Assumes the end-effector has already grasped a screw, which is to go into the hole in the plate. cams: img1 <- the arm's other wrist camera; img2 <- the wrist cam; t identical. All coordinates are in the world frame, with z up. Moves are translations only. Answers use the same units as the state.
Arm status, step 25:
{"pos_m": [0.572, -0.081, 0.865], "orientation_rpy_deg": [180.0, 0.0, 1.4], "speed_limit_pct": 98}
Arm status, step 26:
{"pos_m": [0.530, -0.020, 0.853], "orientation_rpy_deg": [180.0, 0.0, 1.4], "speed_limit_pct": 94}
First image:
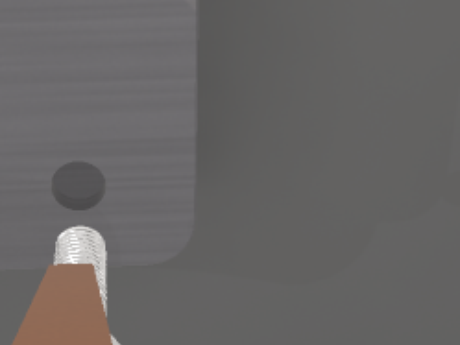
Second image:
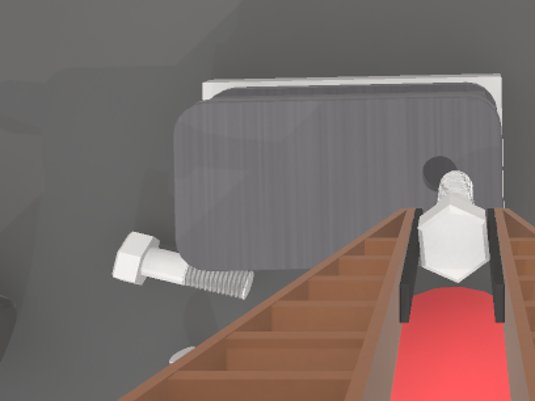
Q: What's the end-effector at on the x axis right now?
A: 0.530 m
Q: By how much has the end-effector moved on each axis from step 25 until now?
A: [-0.042, 0.061, -0.012]
